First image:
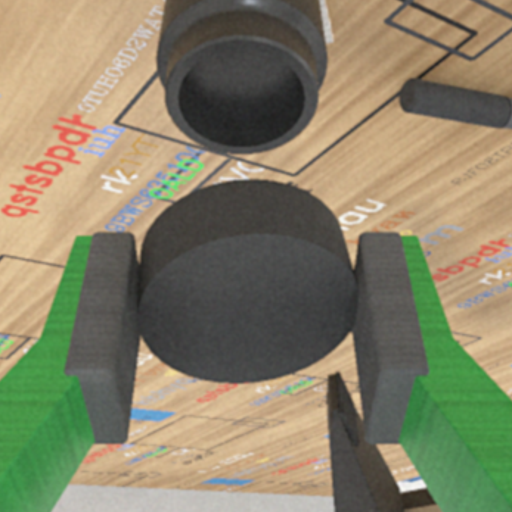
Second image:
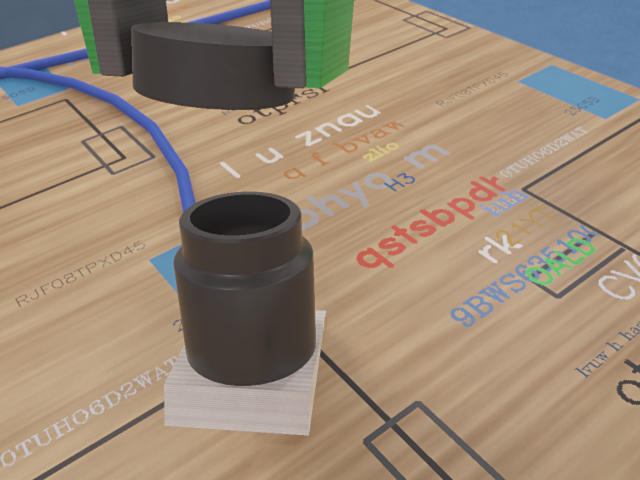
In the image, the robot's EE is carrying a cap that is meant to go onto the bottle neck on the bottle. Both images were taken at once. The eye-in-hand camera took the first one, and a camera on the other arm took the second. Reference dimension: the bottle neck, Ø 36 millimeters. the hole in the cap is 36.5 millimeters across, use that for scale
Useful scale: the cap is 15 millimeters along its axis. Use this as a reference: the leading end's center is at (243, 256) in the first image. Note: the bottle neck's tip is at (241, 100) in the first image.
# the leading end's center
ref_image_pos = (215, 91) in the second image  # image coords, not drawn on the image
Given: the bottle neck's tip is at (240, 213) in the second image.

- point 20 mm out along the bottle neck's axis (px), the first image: (241, 161)
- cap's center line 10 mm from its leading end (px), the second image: (216, 51)
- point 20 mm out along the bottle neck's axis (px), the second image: (234, 148)
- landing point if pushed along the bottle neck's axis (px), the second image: (227, 225)
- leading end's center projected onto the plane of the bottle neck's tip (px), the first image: (243, 128)

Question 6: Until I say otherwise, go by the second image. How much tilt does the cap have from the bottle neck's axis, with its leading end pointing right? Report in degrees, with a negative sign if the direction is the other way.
-7

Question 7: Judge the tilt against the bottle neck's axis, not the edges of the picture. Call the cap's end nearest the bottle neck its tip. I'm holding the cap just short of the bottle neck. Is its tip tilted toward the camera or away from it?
Toward the camera.

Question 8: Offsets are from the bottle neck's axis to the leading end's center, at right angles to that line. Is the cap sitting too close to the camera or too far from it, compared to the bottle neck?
Too close

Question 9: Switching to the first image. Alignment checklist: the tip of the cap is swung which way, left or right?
left
